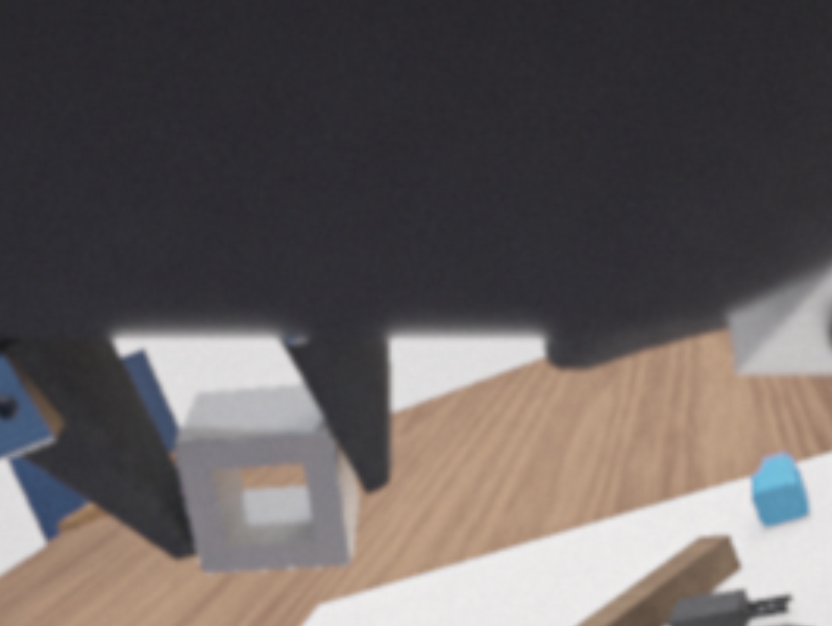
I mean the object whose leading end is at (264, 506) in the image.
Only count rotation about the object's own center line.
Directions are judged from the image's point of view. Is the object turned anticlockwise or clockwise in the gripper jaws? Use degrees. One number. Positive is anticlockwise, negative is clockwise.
-18

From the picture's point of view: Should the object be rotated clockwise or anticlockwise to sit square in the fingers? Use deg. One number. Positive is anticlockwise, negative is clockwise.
18

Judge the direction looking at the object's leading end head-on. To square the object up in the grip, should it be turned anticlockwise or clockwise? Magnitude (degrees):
18 degrees anticlockwise
